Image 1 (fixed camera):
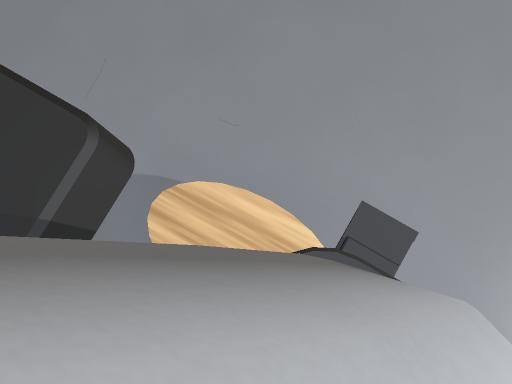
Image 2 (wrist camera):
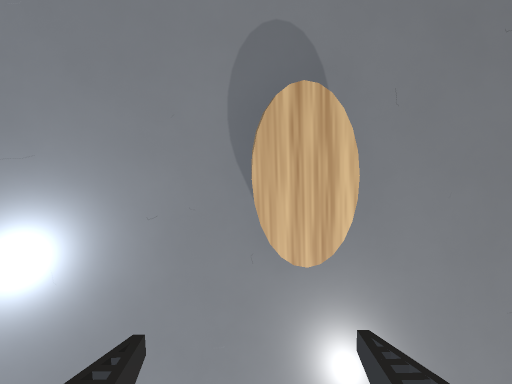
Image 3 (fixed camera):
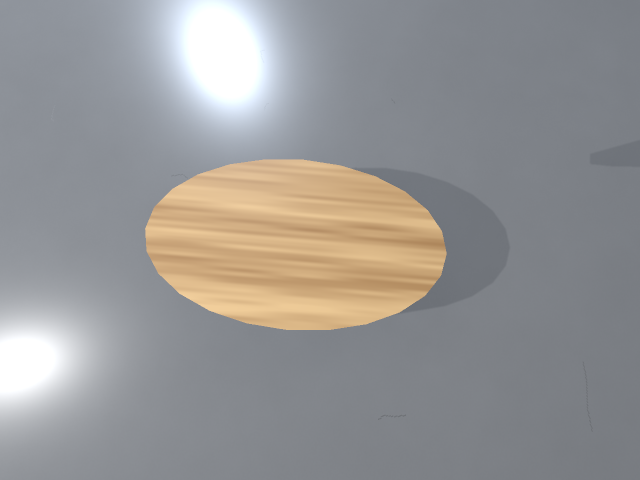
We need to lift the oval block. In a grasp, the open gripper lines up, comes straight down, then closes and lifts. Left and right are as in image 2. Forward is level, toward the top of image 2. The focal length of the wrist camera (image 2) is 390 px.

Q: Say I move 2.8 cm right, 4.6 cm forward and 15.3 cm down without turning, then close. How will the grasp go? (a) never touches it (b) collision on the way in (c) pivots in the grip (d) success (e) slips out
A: b

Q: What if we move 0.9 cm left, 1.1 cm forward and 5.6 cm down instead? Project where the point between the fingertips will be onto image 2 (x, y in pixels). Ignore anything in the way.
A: [231, 260]

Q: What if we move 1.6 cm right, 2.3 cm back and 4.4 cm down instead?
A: [283, 336]
